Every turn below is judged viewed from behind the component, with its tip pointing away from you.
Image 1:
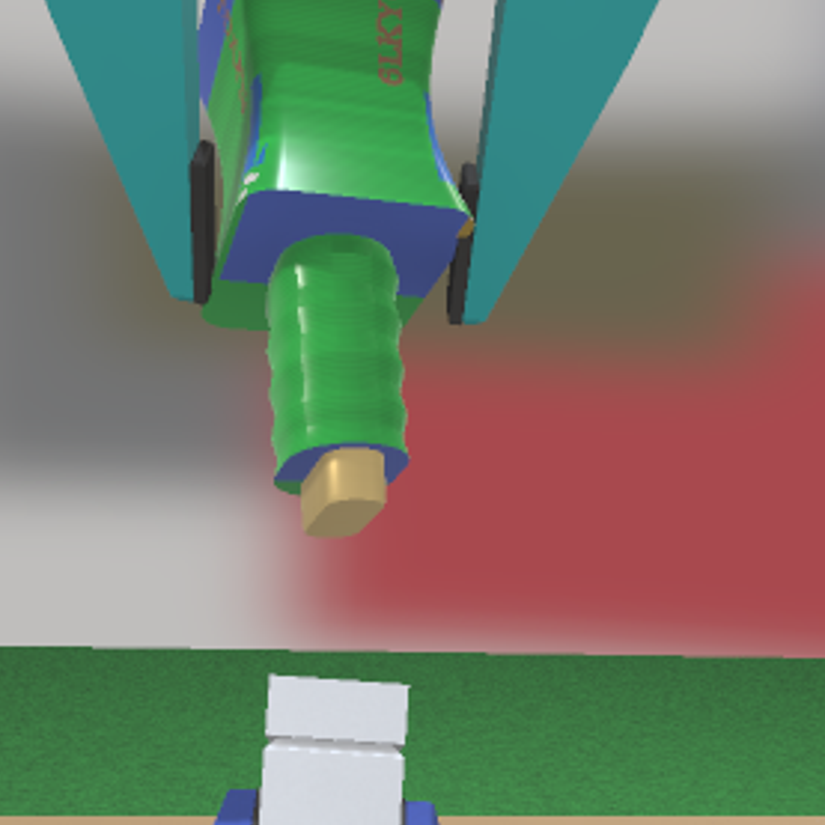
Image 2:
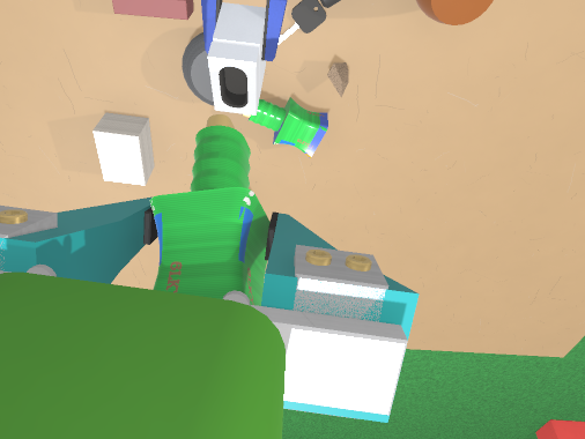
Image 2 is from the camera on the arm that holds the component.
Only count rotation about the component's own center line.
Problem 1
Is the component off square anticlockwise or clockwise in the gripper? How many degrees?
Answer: 15° anticlockwise
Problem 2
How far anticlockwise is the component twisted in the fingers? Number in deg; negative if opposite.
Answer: +15
